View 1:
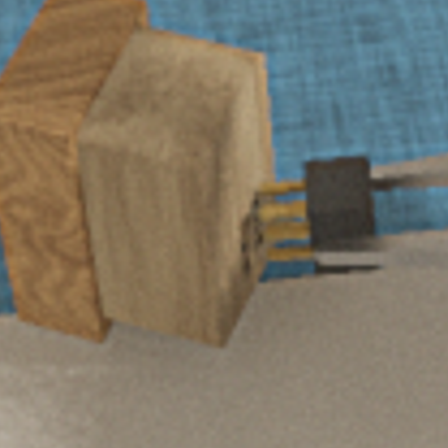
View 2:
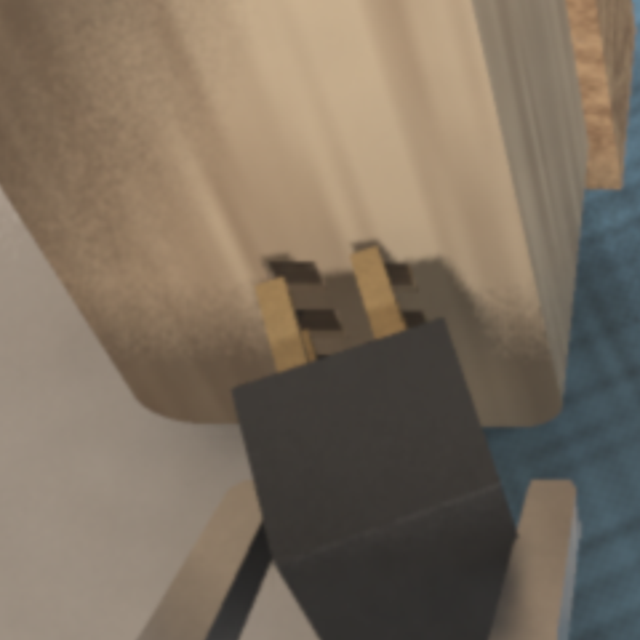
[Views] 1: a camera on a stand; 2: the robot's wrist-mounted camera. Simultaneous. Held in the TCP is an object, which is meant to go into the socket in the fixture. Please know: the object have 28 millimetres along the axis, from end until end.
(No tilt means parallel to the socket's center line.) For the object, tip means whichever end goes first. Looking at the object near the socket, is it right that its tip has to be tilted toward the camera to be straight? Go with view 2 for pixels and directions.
Yes

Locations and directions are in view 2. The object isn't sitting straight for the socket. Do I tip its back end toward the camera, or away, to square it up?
Away

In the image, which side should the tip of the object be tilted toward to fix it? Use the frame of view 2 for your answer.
Right

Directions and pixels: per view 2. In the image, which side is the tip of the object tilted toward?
Left

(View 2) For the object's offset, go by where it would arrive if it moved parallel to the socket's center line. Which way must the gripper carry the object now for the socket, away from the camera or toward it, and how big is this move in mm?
Away from the camera, 5.5 mm.

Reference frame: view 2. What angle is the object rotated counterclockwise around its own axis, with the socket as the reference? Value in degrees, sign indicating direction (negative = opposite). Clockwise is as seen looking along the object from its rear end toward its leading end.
1

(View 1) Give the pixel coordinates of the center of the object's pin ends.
[264, 222]

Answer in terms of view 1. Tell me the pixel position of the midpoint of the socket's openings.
[251, 234]

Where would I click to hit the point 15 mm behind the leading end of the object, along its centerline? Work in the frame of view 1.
[323, 217]

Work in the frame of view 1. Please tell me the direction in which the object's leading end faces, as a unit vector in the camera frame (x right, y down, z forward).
[-1.00, 0.09, 0.02]

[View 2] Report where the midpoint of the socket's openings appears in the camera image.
[358, 324]

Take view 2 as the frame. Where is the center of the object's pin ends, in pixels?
[342, 326]

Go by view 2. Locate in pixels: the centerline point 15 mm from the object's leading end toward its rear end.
[383, 464]

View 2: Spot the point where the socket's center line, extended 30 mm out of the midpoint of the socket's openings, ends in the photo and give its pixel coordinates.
[300, 637]

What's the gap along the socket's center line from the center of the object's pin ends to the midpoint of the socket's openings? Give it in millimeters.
3.6 mm

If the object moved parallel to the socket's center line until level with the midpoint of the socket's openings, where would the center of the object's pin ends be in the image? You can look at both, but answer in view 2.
[348, 291]

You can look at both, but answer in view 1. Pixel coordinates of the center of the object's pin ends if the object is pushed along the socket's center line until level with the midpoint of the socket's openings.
[250, 219]
